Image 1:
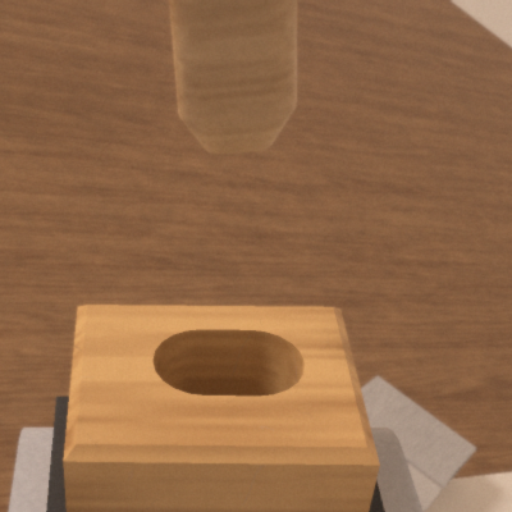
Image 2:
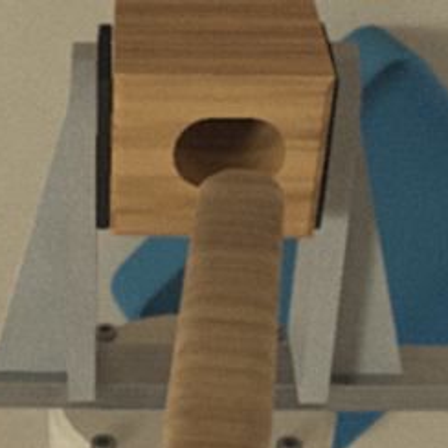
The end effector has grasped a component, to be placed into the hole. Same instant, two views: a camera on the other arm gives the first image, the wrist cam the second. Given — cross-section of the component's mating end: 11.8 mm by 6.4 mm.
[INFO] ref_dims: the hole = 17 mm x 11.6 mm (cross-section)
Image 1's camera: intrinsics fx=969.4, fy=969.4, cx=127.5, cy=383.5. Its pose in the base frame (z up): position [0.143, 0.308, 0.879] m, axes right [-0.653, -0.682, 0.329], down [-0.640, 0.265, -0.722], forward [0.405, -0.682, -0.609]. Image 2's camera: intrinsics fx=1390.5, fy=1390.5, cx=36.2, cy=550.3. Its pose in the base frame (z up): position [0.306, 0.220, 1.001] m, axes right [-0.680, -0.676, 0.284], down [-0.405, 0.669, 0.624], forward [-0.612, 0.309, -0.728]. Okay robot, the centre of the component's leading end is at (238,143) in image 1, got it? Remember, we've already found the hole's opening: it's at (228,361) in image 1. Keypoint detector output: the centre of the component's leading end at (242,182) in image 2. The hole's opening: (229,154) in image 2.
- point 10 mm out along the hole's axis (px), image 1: (235,288)
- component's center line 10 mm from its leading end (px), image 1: (234,49)
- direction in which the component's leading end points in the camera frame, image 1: [0.11, 0.73, 0.68]
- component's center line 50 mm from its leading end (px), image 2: (219,409)
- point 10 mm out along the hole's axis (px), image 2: (233,185)
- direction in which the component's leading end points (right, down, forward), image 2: [0.16, -0.69, 0.71]
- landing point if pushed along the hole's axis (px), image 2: (232,109)
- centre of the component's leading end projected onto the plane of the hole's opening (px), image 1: (223,323)
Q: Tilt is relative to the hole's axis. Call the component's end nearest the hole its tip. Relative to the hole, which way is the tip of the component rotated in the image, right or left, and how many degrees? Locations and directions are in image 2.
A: Right, 7 degrees
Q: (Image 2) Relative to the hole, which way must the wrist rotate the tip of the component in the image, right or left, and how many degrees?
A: Left, 7 degrees
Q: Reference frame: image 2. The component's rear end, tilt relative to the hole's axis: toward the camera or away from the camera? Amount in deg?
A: away, 1°
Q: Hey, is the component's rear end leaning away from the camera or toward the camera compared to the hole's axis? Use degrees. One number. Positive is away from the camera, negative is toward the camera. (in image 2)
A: 1
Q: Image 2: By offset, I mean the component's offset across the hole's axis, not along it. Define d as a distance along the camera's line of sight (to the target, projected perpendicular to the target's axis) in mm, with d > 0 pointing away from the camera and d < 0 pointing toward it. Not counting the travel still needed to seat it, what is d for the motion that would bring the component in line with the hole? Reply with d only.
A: 7
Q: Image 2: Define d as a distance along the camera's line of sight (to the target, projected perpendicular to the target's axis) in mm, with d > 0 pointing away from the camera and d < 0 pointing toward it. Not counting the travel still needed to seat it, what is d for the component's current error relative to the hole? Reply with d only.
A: -7
